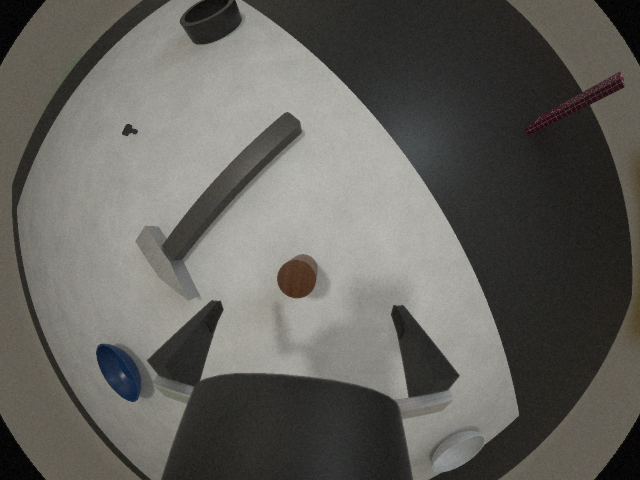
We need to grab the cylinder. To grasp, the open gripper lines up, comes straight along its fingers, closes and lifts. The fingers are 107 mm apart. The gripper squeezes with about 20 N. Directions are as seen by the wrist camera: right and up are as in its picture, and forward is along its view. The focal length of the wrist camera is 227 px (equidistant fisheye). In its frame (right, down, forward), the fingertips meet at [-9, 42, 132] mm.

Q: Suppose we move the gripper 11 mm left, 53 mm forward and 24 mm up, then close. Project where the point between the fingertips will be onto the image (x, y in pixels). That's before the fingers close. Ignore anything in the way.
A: [295, 262]

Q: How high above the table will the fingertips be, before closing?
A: 49 mm

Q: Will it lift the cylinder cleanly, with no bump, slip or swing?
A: Yes
